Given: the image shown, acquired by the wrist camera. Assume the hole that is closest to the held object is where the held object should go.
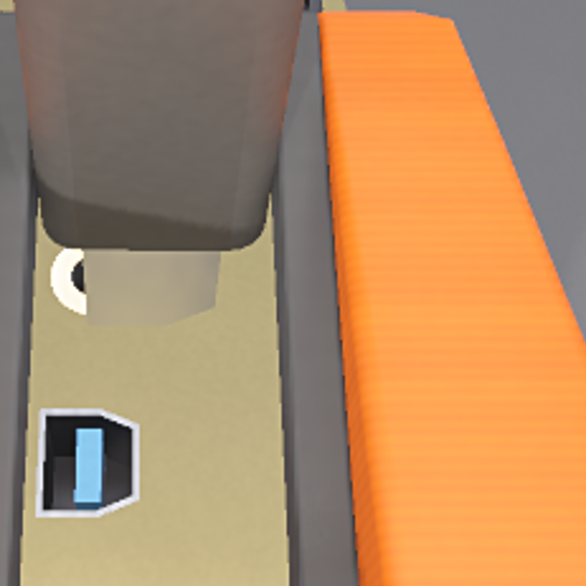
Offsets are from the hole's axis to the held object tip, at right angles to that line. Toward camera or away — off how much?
1.8 mm toward the camera.

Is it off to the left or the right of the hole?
right
